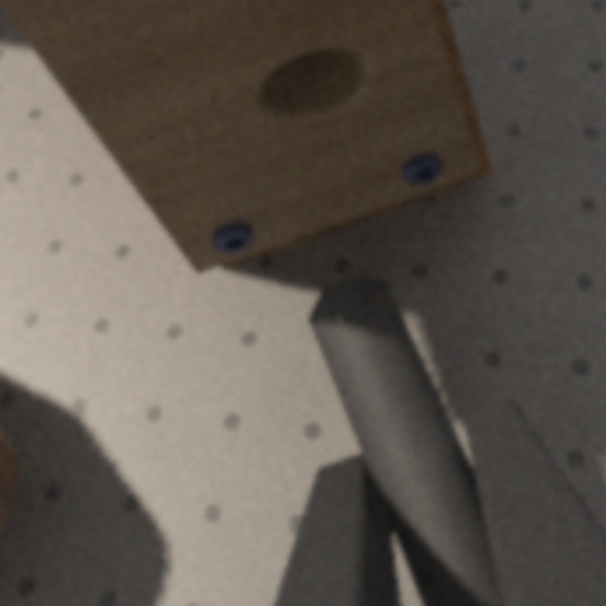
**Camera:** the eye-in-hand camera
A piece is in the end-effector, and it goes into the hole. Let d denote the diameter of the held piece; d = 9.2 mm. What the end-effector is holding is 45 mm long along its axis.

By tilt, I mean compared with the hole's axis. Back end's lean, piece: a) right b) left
a
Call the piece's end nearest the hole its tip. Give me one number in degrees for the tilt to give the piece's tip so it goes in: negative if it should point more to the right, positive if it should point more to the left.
-6.9°
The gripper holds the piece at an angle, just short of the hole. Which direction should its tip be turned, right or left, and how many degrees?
Right, 6.9 degrees
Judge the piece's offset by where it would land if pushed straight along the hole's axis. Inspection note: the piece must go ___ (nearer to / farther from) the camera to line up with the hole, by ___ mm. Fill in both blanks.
Nearer to, 33 mm
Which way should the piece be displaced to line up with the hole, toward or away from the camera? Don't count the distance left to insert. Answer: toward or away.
toward
